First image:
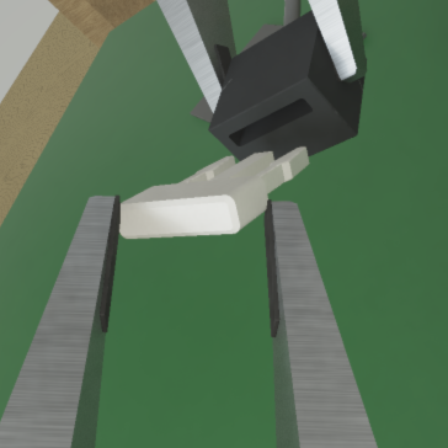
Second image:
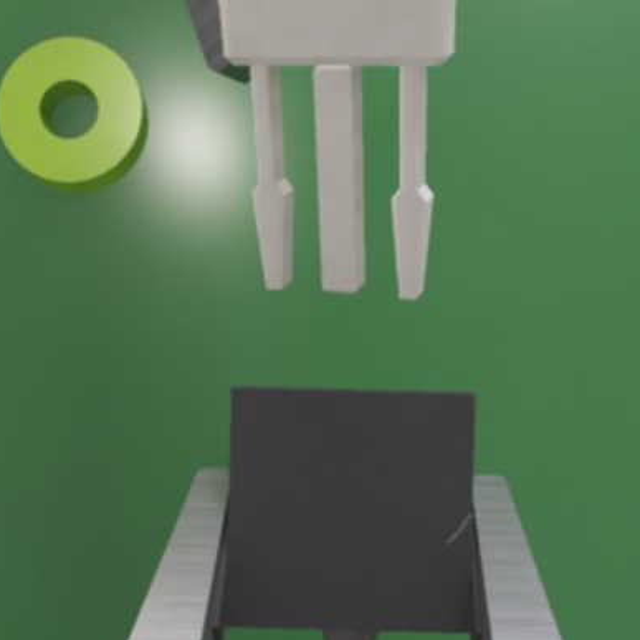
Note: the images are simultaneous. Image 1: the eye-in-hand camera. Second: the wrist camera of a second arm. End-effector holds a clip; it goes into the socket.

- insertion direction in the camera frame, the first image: [0.24, -0.75, 0.62]
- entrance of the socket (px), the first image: [269, 123]
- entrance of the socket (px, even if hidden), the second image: [356, 394]
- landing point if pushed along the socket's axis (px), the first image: [275, 120]
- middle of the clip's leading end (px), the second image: [343, 289]

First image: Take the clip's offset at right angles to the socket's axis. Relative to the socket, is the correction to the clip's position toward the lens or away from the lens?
Away from the lens

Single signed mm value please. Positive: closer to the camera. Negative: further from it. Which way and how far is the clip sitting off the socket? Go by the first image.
2
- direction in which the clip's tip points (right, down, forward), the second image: [0.03, 0.85, 0.52]
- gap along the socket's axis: 1.5 cm
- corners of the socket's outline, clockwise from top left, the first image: [227, 135], [302, 97], [314, 110], [238, 147]
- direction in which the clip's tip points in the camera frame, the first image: [0.51, -0.33, 0.80]
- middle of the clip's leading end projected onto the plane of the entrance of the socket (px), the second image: [341, 393]
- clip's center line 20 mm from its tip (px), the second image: [339, 136]

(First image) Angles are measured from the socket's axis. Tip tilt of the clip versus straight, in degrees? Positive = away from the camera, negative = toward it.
+23.4°

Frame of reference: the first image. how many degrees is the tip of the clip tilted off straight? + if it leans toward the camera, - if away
-23.4°
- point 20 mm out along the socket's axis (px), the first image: [255, 179]

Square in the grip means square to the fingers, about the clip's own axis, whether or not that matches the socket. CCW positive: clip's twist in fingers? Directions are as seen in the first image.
+17.2°
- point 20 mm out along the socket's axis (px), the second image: [359, 250]

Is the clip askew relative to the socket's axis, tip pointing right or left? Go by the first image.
right

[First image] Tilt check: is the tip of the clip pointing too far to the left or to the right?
right
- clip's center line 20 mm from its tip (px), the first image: [227, 184]

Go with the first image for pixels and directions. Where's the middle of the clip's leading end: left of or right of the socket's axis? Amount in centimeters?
right, 0.1 cm

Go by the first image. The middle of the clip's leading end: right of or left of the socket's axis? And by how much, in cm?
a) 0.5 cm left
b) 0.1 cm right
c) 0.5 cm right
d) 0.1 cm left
b
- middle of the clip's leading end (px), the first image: [266, 160]

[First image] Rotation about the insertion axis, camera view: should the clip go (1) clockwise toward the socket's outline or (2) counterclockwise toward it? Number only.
2

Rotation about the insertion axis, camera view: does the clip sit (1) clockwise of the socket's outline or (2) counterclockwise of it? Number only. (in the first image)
1

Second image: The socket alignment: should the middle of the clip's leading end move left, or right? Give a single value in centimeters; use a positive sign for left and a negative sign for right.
-0.2

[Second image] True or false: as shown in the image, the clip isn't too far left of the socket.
False
